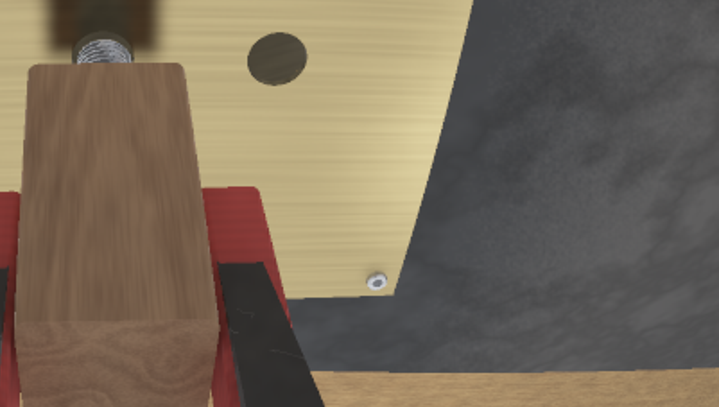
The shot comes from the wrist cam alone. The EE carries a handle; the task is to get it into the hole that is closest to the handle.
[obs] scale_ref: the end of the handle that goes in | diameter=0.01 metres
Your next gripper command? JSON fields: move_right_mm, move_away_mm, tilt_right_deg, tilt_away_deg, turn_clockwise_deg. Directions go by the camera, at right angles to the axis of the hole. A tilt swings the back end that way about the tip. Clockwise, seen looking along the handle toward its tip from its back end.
{"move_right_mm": -0.2, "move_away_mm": 0.1, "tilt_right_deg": 0, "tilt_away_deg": 0, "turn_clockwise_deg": 0}
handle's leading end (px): [103, 62]
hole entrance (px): [102, 59]
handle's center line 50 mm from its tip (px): [111, 255]
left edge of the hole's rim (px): [71, 60]
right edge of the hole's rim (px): [134, 58]
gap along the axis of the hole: 1.3 mm
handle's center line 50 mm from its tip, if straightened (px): [109, 253]
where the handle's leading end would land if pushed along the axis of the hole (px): [103, 58]
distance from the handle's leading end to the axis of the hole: 0.2 mm
